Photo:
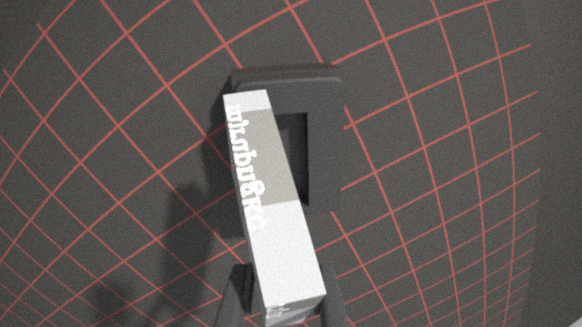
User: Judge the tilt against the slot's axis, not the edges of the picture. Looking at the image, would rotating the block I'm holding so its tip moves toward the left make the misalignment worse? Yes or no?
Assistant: Yes
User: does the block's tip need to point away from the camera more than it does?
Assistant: yes
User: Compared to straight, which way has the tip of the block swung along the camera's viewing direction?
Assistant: Toward the camera
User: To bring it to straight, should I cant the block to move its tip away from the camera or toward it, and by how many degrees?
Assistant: Tip away from the camera, 28°
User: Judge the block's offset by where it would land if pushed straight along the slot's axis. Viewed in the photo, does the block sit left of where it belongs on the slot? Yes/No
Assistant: Yes
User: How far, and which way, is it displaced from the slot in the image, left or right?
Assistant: 18.5 mm left
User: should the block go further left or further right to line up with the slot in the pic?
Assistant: further right
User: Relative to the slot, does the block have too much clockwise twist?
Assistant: Yes.
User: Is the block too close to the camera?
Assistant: Yes.
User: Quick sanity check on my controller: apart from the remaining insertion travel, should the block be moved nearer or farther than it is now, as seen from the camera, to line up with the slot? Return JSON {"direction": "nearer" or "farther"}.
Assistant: {"direction": "farther"}
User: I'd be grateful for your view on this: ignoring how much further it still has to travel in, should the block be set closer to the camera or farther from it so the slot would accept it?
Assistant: farther
